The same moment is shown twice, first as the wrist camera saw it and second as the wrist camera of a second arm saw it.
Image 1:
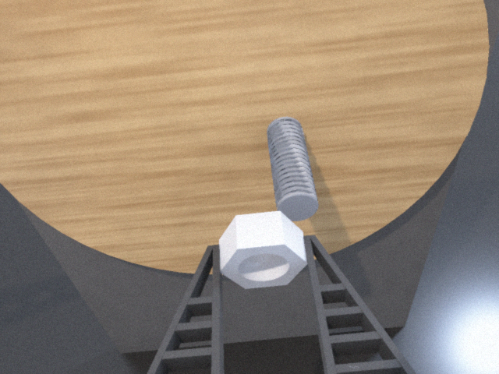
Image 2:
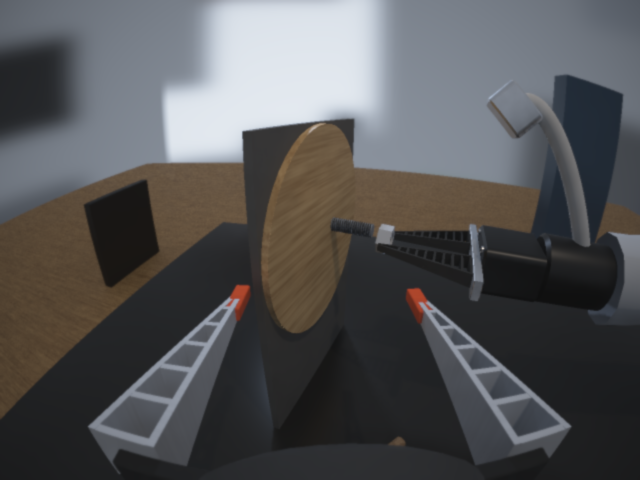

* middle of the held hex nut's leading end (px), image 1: [260, 234]
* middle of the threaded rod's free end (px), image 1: [297, 208]
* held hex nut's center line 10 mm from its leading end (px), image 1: [263, 267]
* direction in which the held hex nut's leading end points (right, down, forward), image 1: [-0.06, -0.75, 0.66]
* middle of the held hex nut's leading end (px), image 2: [378, 237]
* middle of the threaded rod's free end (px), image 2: [372, 230]
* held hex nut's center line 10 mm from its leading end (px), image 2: [391, 240]
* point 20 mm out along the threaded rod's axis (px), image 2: [396, 235]
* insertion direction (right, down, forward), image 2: [-0.92, -0.17, 0.35]
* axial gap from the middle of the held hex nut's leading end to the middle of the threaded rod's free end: 0.77 cm
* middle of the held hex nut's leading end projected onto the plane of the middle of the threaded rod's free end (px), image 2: [369, 236]
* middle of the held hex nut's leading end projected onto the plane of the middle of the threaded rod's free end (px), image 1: [258, 212]
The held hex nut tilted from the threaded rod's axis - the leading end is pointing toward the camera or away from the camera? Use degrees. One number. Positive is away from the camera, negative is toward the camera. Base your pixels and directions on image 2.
-1
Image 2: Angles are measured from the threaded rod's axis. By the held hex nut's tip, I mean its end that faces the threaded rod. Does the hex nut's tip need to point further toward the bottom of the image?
Yes
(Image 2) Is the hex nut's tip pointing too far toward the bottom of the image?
No
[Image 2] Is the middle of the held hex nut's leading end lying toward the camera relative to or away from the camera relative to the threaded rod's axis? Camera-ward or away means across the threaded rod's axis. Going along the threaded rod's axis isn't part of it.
toward
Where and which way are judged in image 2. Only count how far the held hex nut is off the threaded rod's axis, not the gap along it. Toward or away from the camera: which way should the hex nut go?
Away from the camera
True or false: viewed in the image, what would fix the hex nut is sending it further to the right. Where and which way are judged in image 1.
True
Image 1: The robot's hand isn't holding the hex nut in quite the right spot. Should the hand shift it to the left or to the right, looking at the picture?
It should shift it to the right.
